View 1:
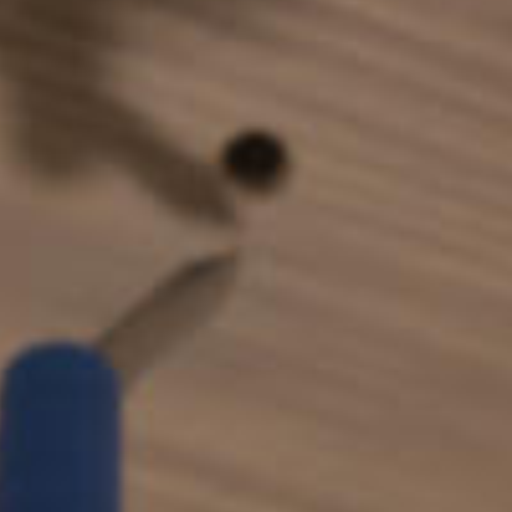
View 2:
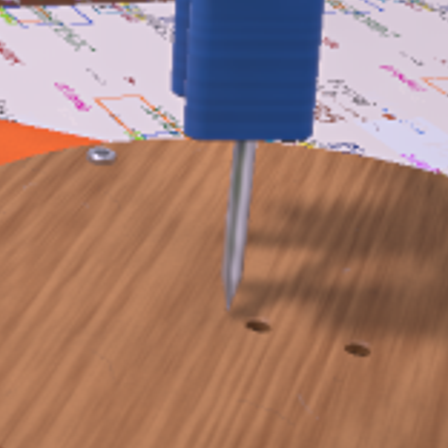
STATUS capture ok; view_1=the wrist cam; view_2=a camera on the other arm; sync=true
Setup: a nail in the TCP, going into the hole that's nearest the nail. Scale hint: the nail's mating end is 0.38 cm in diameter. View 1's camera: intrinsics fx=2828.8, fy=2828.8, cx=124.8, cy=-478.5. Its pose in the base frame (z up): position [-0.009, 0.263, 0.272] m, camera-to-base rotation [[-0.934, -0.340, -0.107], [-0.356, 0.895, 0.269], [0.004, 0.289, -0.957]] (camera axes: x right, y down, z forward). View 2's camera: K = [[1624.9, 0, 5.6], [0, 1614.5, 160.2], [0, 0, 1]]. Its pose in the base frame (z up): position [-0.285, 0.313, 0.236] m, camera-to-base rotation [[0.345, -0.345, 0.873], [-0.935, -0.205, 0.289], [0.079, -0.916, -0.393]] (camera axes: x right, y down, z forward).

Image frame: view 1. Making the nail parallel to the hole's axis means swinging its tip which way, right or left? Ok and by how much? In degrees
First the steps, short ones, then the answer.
Tip at (241, 253)
10 mm back along its center line: (163, 321)
If it were straight, that would be at (248, 342)
The difference has a component of 83.0 px left
At about 16.53 px/mm, that's 83.0 / 16.53 = 5.0 mm
Its tail end leans asin(5.0 / 10) = 30° that way, so its tip points right
Final answer: left, 30°
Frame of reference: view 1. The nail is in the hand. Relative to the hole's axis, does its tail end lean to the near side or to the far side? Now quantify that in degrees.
near side, 7°
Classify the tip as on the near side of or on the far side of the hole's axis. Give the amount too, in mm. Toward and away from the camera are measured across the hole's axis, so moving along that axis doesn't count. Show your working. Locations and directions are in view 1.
View 1: tip at (241, 253), hole at (254, 164)
View 2: tip at (227, 309), hole at (259, 324)
Let g be the gap along the axis, d the offset away from view 1's camera, and s the offset to the right in view 1
s ≈ -1.3 mm
In view 1 it looks 5.4 mm out along the axis: 0.5 g + 0.87 d + 0.01 s = 5.4
In view 2 it looks 1.5 mm out along the axis: 0.89 g - 0.15 d - 0.44 s = 1.5
Solving: g = 1.9 mm, d = 5.1 mm
Final answer: far side, 5.1 mm
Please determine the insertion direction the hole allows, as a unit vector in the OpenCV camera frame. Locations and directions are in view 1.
[0.00, -0.29, 0.96]
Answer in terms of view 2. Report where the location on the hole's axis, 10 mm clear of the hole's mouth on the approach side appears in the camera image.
(268, 269)
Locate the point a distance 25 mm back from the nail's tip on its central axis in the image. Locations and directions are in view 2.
(243, 158)
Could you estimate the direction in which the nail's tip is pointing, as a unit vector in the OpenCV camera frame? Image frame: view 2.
[-0.12, 0.98, -0.13]
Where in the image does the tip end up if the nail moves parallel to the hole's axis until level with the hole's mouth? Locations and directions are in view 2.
(226, 319)
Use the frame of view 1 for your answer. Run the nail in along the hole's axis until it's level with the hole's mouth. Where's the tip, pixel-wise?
(239, 237)
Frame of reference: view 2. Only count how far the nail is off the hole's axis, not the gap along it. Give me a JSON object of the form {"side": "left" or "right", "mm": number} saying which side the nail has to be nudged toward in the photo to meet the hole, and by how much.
{"side": "right", "mm": 5.3}
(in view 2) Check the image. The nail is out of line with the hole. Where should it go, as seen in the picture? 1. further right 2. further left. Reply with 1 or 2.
1
